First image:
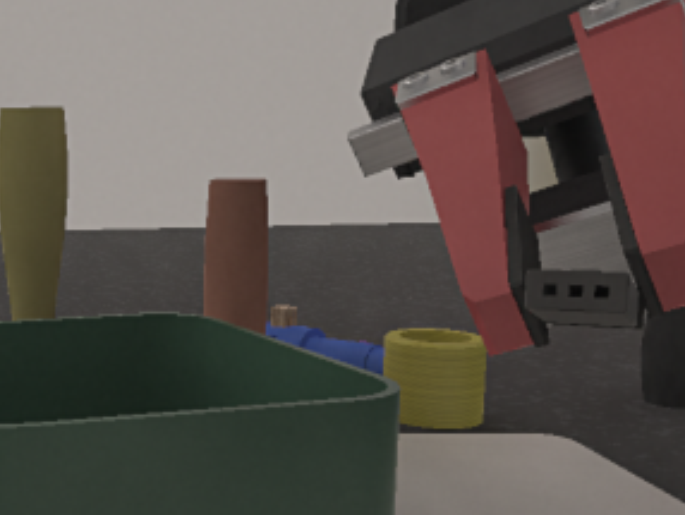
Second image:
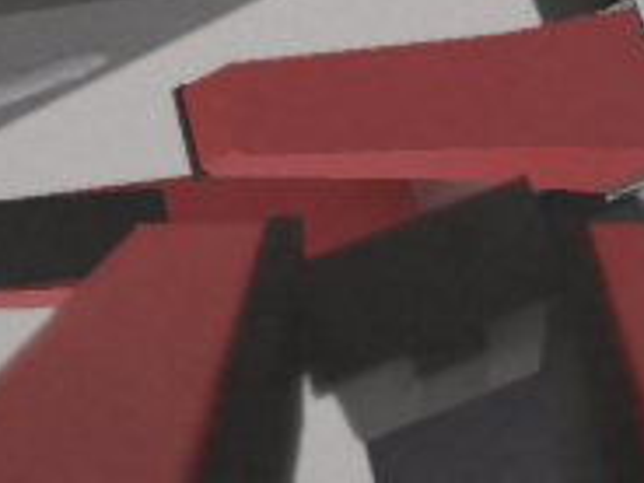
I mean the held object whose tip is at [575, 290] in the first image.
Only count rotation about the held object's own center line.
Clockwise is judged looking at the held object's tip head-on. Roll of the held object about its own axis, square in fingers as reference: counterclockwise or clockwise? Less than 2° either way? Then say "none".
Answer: Clockwise

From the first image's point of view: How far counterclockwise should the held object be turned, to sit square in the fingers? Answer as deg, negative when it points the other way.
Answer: 20
